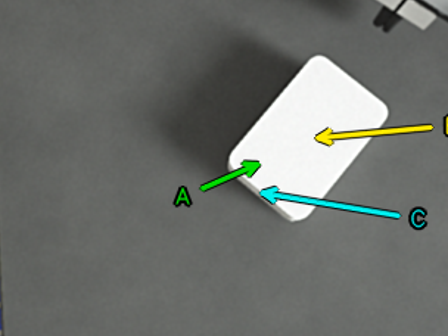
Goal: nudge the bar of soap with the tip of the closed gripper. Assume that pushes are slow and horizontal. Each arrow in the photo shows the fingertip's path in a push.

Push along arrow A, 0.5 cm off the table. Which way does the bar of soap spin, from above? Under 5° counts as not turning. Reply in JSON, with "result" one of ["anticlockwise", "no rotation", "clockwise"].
{"result": "no rotation"}
